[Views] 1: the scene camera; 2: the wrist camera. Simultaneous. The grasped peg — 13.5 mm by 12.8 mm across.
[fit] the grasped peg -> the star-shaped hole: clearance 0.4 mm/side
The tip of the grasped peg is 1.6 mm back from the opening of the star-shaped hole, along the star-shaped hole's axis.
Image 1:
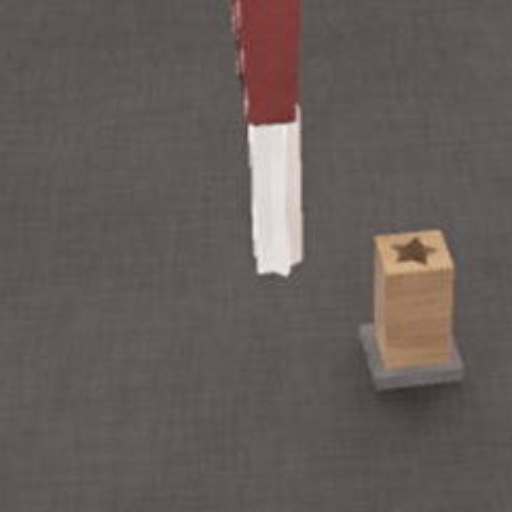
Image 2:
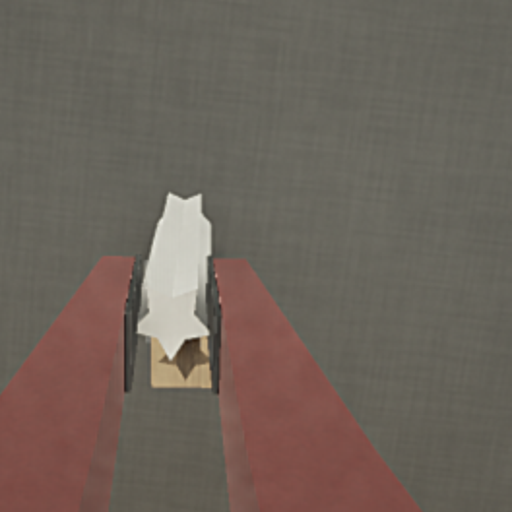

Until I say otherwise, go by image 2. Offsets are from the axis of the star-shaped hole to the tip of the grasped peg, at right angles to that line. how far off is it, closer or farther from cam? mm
closer, 40 mm
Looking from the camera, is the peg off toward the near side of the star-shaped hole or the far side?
Near side
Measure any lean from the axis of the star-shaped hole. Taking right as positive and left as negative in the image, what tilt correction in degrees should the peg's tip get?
-2°
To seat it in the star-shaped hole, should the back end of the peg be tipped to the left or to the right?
right
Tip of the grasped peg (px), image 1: (277, 262)
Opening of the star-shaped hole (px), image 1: (413, 252)
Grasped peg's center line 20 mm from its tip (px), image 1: (275, 205)
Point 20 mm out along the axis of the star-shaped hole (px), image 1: (415, 194)
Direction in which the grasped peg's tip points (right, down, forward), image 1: [-0.04, 0.74, 0.67]
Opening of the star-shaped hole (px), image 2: (185, 354)
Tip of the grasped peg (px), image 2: (184, 214)
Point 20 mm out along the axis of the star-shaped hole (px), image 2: (186, 392)
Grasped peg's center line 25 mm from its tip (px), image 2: (180, 244)
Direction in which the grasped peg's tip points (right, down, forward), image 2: [0.06, -0.16, 0.98]
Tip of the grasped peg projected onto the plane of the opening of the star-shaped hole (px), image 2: (184, 213)
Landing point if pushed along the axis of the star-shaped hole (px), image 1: (277, 267)
